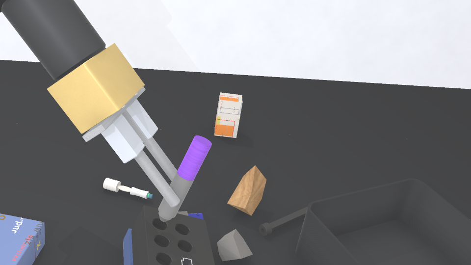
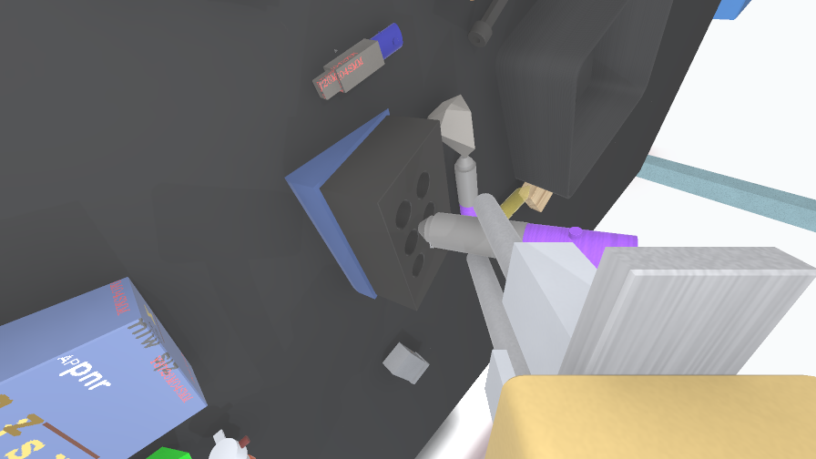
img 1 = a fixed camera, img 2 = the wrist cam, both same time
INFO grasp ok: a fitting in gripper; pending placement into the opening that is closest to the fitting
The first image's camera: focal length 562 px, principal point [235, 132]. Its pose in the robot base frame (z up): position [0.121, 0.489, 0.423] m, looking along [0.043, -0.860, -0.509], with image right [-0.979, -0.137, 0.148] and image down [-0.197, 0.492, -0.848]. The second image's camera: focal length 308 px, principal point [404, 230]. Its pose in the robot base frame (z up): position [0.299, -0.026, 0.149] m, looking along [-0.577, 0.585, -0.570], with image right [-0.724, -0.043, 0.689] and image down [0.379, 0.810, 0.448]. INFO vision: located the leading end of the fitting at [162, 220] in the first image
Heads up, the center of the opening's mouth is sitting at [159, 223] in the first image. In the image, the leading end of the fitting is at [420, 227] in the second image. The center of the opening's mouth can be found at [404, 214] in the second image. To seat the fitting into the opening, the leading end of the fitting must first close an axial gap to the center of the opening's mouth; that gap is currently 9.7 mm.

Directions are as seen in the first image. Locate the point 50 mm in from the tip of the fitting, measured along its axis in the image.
[184, 178]
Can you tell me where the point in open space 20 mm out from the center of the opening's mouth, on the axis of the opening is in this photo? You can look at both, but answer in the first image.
[167, 208]
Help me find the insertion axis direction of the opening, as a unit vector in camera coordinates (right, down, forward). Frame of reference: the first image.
[-0.43, 0.80, 0.42]
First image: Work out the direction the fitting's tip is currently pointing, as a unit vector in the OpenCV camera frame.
[-0.44, 0.84, 0.30]
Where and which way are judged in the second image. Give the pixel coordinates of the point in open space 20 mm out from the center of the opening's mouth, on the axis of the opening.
[438, 223]
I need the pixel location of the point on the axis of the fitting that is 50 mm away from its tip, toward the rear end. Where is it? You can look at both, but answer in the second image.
[518, 241]
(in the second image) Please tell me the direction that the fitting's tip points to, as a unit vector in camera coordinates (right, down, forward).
[-0.86, -0.13, 0.50]
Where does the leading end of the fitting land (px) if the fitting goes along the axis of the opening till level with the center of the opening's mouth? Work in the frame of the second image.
[404, 223]
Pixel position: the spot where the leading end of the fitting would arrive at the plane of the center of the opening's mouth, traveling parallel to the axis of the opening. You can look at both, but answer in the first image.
[159, 227]
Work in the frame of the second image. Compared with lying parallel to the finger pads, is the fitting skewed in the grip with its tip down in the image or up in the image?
down
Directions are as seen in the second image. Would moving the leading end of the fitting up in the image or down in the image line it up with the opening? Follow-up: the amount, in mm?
up, 4.3 mm
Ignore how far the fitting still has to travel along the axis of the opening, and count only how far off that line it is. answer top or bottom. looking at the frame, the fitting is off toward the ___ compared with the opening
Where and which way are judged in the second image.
bottom
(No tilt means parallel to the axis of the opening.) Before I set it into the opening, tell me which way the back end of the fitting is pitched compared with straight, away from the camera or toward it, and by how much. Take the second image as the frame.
Toward the camera by 4°
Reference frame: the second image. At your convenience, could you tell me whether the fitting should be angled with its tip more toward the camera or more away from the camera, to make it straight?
Toward
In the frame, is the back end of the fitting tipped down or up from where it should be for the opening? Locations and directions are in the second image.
up
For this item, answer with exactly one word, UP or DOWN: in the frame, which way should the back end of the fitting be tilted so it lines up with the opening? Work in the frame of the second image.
DOWN
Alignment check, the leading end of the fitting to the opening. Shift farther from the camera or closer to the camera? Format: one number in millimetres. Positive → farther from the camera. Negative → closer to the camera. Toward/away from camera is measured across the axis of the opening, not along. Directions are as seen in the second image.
-3.6
